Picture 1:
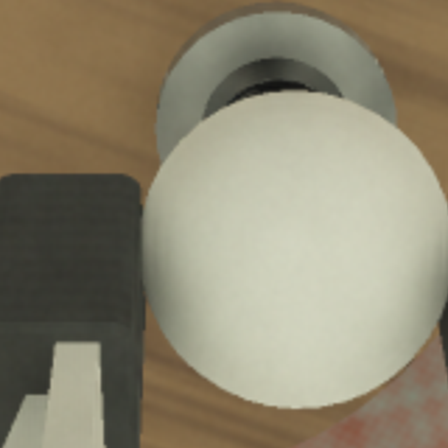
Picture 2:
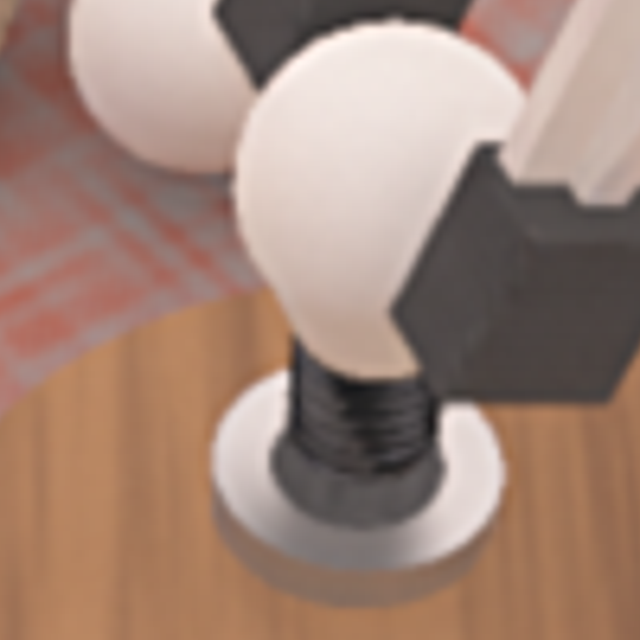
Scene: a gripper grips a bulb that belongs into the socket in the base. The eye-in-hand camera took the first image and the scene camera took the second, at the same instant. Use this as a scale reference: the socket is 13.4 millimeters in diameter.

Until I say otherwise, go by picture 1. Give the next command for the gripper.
It's lined up and straight, so push it straight in.
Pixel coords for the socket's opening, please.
[276, 130]
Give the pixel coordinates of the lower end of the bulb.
[278, 141]
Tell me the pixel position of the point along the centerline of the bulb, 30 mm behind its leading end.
[298, 269]
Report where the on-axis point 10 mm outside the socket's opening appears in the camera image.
[281, 164]
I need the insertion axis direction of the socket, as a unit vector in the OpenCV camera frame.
[0.02, -0.24, 0.97]
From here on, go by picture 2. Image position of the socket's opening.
[357, 464]
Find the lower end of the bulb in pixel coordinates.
[361, 432]
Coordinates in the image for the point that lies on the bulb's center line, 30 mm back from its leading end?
[396, 140]
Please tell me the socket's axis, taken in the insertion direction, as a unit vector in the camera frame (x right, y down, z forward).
[-0.01, 0.60, 0.80]
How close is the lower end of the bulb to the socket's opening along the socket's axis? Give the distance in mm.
3.5 mm
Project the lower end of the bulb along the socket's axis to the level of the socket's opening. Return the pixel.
[357, 464]
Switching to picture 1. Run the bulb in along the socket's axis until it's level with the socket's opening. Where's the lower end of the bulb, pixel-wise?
[276, 130]
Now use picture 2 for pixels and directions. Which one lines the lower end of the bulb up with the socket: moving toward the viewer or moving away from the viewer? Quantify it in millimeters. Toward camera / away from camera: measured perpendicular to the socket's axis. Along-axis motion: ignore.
0.0 mm
